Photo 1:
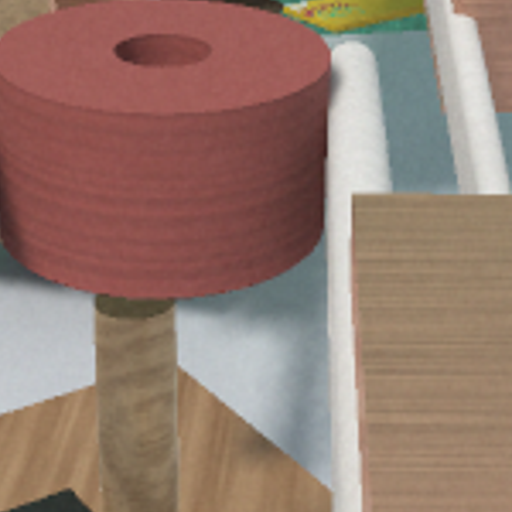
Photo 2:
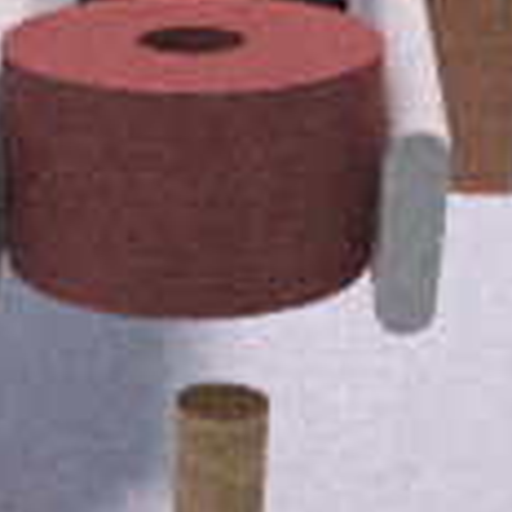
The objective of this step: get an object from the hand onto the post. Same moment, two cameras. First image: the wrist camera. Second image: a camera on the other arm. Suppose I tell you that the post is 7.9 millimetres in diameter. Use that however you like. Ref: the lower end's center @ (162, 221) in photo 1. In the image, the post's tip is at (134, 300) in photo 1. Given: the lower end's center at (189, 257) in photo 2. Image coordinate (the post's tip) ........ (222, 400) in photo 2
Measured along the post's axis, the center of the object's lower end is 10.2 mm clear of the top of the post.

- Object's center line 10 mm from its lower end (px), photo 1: (162, 120)
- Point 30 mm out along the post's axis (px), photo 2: (239, 14)
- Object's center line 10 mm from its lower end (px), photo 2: (190, 129)
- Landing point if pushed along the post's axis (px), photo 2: (185, 377)
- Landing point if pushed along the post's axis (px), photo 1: (164, 322)

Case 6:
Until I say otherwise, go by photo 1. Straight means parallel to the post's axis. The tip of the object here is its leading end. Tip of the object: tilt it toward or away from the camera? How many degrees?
Toward, 2°

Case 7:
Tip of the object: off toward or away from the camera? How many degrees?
Away, 2°

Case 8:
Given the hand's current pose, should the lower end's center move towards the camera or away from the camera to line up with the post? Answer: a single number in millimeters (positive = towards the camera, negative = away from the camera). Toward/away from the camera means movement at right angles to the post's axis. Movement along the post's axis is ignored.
-5

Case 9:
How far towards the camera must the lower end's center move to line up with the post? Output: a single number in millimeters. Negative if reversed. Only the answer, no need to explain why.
-5
